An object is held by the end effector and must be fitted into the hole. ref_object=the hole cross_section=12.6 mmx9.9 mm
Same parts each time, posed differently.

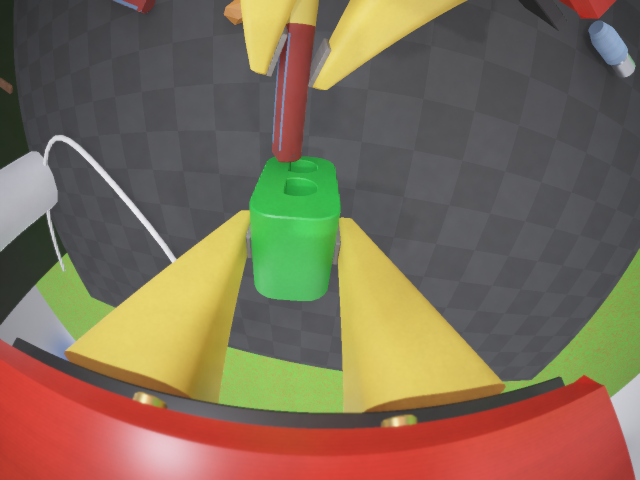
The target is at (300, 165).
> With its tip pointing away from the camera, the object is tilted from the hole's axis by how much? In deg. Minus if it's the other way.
0
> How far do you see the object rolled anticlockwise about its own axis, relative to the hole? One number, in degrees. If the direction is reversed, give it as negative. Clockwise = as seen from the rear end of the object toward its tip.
21

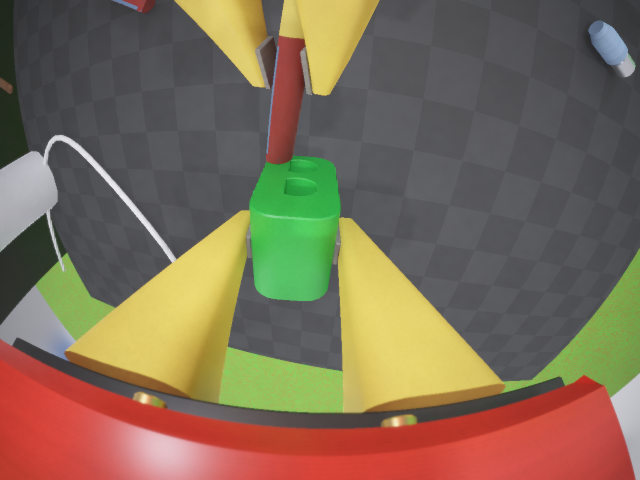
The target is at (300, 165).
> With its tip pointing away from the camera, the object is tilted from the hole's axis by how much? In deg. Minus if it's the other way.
18
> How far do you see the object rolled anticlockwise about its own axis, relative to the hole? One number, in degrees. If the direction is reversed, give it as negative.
2

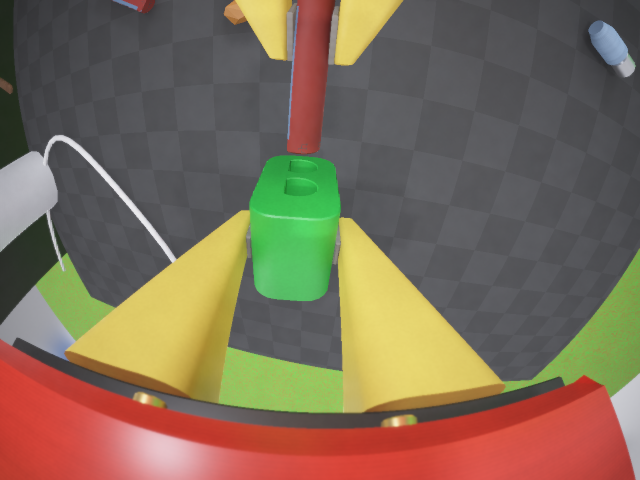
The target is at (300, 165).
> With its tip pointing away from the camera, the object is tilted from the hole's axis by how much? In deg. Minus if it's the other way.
0
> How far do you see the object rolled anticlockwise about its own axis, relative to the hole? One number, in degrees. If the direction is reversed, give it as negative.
-5

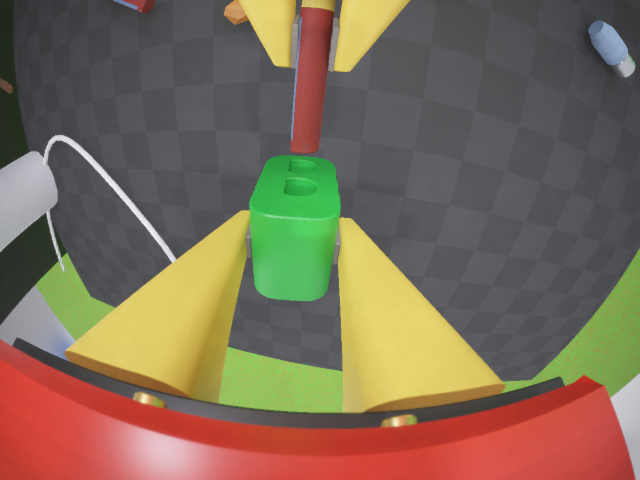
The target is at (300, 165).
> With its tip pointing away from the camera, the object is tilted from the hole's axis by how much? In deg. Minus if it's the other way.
0
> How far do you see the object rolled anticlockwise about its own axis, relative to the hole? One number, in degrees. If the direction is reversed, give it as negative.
0

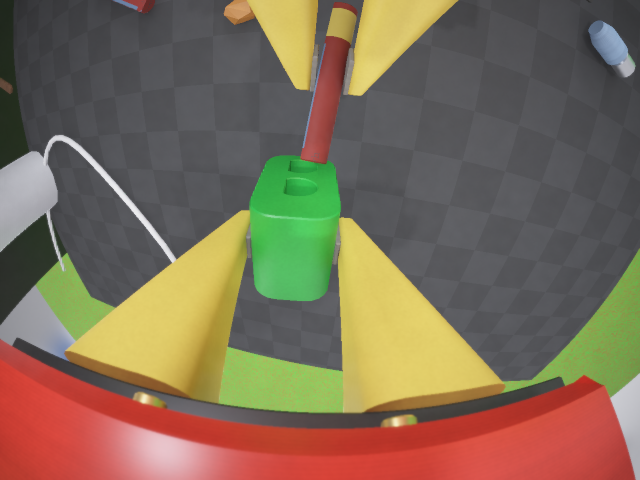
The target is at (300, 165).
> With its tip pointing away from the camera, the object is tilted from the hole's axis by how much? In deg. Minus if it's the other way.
-20
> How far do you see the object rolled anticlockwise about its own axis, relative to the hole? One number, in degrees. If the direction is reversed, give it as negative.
-1

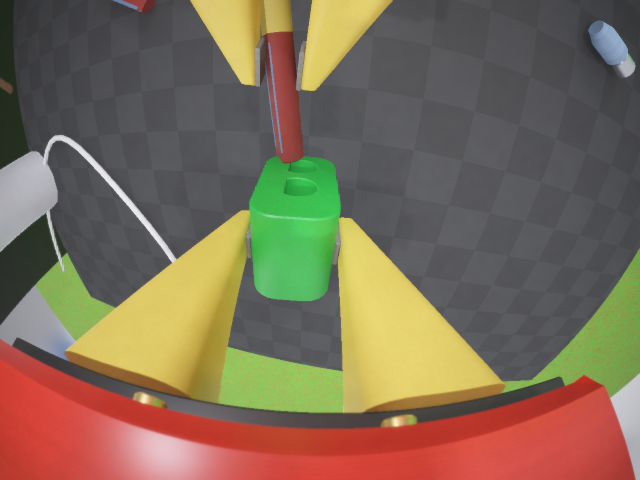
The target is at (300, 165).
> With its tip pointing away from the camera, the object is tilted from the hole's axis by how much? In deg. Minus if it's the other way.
0
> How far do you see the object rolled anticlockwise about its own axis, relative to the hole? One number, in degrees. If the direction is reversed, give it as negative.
20
